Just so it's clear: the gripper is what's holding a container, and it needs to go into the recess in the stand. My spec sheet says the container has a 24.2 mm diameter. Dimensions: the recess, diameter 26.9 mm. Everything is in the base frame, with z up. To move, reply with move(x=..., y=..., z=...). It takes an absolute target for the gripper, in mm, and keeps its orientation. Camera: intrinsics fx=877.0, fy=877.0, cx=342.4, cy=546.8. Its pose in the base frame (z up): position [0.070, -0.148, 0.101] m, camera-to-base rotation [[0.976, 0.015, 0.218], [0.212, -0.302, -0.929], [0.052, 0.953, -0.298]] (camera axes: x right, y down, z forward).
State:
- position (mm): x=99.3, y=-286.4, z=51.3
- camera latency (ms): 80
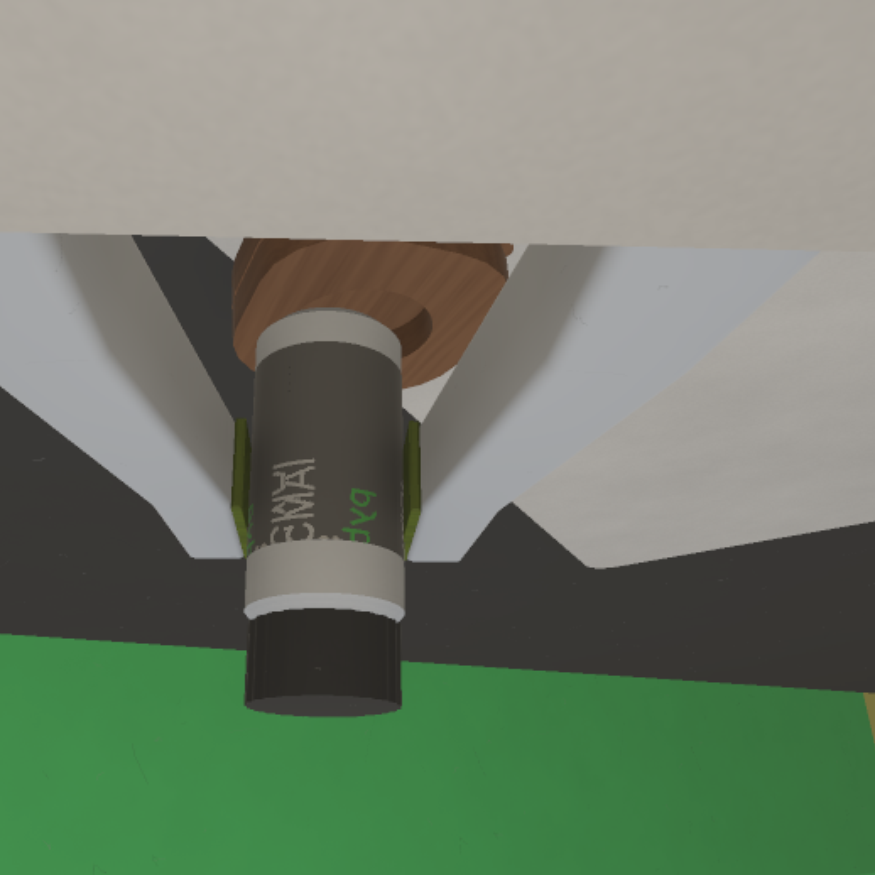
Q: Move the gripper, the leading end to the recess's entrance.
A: move(x=107.6, y=-296.9, z=42.5)
